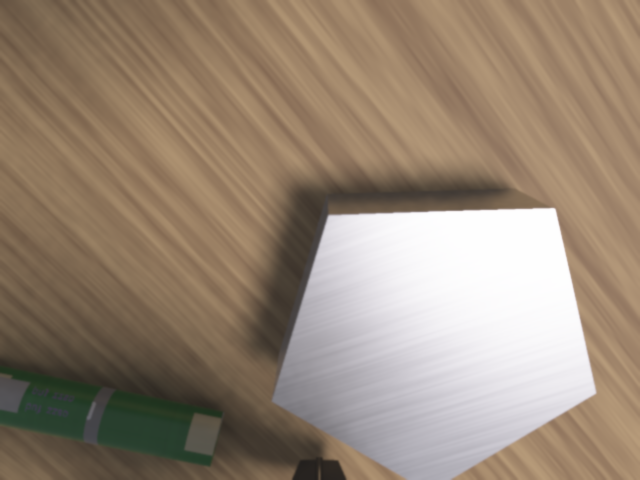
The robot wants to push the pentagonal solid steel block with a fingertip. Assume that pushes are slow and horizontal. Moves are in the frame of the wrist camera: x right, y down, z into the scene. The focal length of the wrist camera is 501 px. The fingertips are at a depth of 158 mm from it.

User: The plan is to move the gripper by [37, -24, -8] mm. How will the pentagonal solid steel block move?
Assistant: It slides, and turns counterclockwise by about 30° (seen from above).
